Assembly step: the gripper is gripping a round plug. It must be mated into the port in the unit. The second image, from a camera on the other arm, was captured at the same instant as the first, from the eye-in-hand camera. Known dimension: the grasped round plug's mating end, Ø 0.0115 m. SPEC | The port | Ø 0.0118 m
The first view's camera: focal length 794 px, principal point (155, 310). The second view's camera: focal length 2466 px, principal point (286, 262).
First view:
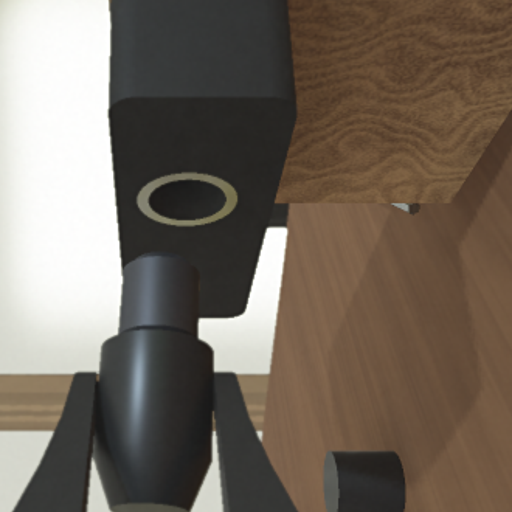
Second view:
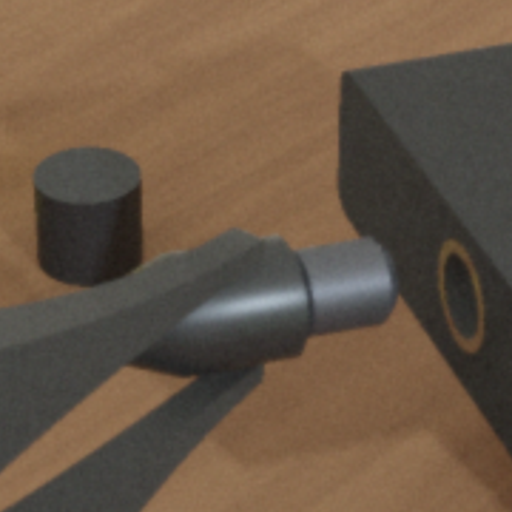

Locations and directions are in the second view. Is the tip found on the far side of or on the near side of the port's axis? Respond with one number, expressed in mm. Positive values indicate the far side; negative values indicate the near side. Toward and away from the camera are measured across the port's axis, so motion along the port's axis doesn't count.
-1.0
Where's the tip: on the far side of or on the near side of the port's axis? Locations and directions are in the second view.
Near side
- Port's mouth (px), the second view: (461, 296)
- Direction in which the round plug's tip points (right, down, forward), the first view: [0.05, -0.90, 0.43]
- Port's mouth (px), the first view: (187, 200)
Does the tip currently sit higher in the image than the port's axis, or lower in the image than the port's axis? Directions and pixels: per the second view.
Higher
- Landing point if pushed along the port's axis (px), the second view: (457, 264)
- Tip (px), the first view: (161, 265)
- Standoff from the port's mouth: 10.1 mm
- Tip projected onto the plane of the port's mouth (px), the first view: (161, 206)
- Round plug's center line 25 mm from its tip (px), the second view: (203, 310)
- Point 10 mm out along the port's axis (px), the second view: (390, 310)
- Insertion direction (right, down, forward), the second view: [0.94, -0.18, 0.28]
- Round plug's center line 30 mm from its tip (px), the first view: (151, 465)
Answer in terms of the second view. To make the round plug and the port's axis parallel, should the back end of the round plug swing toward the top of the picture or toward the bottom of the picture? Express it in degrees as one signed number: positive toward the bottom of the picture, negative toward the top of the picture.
1
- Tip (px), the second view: (385, 279)
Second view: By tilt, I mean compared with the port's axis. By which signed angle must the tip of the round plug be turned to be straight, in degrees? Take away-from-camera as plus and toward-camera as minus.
-3°
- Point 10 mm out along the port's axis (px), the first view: (188, 259)
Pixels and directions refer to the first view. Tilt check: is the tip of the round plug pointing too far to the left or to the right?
right
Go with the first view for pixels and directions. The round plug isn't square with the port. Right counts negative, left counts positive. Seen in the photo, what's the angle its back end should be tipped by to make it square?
-3°
